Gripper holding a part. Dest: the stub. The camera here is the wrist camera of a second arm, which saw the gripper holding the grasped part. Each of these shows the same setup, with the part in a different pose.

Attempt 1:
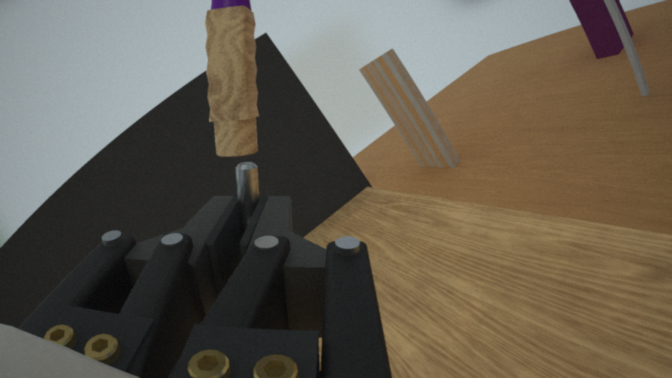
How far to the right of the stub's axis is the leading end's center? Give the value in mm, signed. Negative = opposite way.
-2.2

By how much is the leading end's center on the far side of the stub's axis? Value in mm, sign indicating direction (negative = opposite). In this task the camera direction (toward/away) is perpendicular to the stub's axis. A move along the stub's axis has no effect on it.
4.0

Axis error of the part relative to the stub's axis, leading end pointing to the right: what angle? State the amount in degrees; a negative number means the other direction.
1
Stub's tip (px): (246, 163)
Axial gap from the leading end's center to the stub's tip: 2.1 mm

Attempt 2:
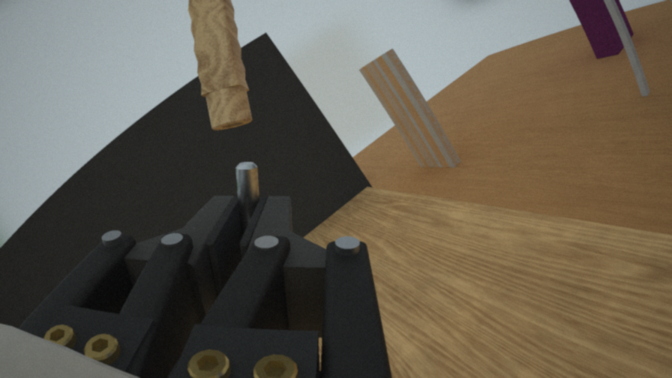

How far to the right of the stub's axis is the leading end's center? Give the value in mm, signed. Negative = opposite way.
-3.1

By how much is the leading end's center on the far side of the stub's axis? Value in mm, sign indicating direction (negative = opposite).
6.4

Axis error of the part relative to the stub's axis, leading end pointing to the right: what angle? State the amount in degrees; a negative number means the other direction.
9
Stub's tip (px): (246, 163)
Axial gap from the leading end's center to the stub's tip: 9.2 mm

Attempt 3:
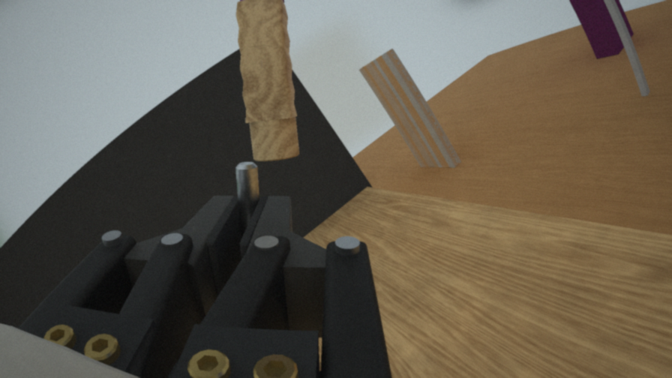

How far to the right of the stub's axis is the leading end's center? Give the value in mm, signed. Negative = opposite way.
7.5

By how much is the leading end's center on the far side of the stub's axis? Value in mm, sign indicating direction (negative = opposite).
-5.6

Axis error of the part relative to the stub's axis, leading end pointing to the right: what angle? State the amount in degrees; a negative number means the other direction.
4
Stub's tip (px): (246, 163)
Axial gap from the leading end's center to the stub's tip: 2.3 mm

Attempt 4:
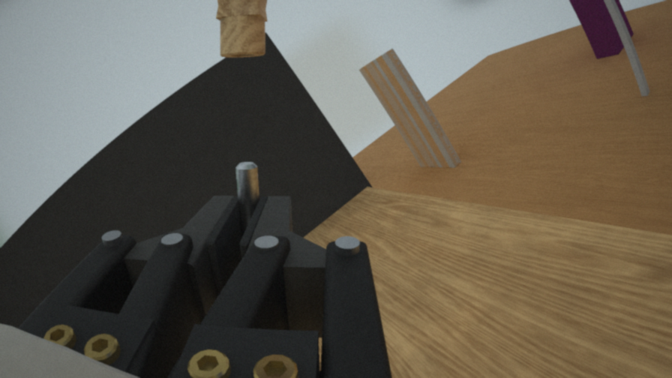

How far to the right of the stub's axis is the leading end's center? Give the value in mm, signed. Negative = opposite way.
0.0

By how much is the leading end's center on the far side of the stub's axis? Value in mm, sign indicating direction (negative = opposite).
0.0

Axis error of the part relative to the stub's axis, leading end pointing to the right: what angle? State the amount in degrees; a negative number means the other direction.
0
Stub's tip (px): (246, 163)
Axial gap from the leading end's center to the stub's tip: 26.9 mm

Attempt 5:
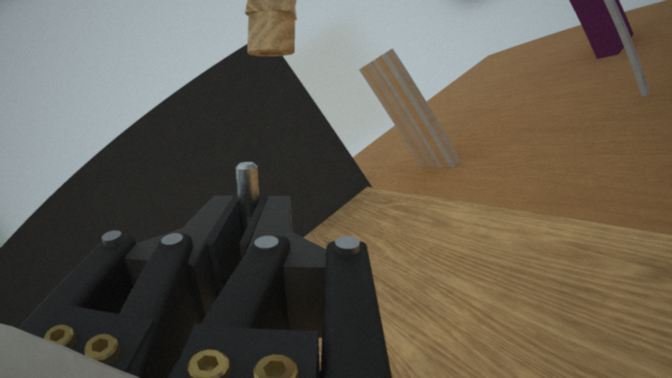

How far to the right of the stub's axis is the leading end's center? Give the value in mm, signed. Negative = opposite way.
6.8

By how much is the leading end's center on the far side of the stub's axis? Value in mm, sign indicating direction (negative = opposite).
-4.8

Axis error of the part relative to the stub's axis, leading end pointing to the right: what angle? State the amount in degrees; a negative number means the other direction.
-1
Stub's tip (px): (246, 163)
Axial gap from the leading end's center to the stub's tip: 26.7 mm

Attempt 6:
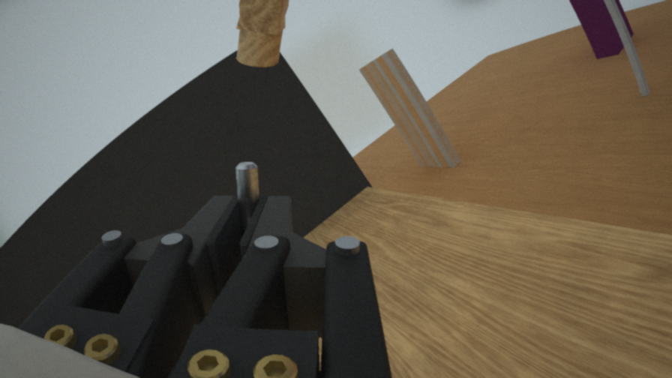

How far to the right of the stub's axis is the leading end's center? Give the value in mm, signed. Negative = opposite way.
3.7

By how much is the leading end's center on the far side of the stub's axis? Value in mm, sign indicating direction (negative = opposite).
6.2

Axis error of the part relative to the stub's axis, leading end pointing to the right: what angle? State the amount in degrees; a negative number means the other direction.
-6
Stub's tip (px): (246, 163)
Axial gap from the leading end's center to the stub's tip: 25.9 mm
